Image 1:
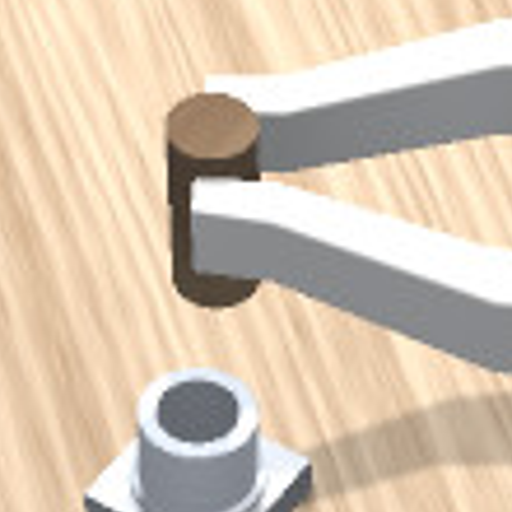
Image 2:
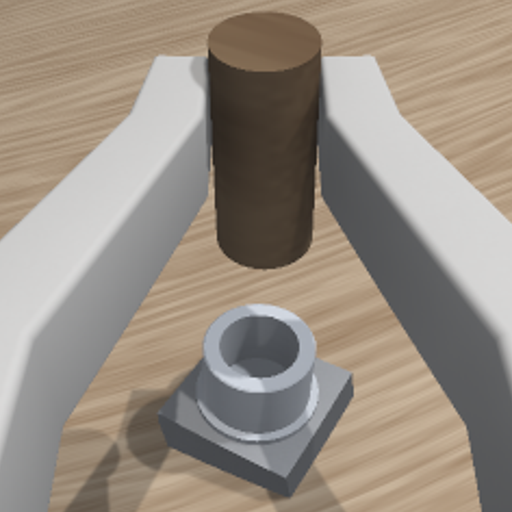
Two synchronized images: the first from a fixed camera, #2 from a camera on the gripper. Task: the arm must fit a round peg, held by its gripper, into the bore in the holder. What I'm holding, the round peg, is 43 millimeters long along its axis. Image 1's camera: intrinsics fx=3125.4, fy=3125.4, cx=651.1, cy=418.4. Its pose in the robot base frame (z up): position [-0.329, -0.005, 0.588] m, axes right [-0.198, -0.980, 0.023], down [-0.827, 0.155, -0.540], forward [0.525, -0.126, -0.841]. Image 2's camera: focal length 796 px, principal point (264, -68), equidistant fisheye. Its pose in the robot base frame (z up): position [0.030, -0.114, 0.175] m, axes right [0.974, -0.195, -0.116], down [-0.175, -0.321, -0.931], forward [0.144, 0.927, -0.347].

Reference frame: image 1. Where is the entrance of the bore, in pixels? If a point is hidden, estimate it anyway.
(197, 411)
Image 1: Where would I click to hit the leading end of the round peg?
(216, 275)
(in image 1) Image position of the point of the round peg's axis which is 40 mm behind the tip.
(212, 135)
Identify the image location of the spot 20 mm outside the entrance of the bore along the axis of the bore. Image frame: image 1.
(197, 347)
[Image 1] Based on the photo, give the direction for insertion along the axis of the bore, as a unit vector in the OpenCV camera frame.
[-0.11, 0.65, 0.75]
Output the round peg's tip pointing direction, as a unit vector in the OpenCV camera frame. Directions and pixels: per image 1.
[-0.08, 0.63, 0.77]
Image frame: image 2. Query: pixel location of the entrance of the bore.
(259, 345)
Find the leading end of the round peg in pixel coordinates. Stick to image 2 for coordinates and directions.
(264, 234)
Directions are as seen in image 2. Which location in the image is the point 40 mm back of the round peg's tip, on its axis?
(264, 54)
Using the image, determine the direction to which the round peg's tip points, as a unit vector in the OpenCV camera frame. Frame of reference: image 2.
[0.00, 0.91, 0.41]
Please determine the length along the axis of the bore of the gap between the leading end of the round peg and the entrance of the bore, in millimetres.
42 mm
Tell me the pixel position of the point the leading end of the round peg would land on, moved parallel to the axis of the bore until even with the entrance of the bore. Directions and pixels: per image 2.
(258, 359)
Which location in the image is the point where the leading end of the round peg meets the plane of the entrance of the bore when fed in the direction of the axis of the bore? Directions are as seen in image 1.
(216, 413)
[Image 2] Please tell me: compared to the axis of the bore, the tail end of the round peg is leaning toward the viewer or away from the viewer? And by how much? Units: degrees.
away, 1°
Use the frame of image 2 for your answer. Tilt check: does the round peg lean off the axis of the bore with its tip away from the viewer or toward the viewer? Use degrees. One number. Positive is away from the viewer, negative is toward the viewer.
-1
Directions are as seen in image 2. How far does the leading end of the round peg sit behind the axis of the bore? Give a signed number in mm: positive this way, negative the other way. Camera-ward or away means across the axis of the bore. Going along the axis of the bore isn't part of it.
-4
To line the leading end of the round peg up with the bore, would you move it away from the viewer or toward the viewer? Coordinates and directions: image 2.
away
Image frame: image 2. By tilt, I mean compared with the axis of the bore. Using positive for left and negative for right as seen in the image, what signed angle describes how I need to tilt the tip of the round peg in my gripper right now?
2°
